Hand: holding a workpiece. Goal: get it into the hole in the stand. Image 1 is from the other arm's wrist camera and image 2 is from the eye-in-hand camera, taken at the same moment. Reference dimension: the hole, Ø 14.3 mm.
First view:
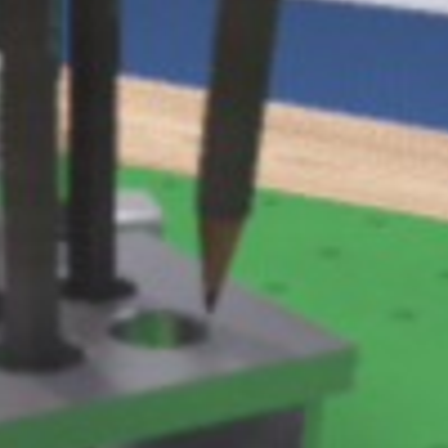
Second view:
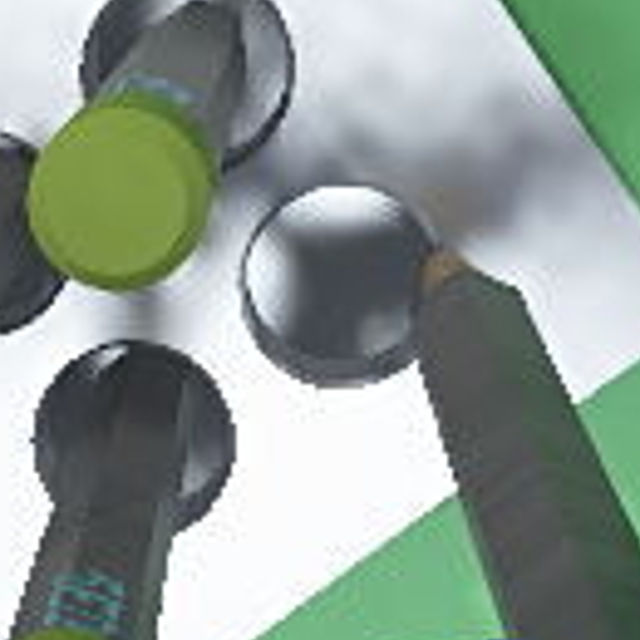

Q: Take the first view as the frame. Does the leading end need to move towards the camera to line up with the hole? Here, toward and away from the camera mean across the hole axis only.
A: yes
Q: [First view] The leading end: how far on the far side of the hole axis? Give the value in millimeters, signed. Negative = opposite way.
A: 2.5
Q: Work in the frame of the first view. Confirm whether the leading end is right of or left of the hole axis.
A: right
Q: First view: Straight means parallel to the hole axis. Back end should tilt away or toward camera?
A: away
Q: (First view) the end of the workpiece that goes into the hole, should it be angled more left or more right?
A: right
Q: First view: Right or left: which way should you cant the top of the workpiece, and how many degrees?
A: Left, 3 degrees
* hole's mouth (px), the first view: x=158, y=327
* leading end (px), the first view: x=209, y=313
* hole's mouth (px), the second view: x=343, y=286
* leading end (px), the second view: x=438, y=250
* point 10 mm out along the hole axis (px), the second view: x=346, y=317
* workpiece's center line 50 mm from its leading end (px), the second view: x=563, y=567
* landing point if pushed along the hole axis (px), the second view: x=436, y=246
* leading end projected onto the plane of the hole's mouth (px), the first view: x=208, y=323
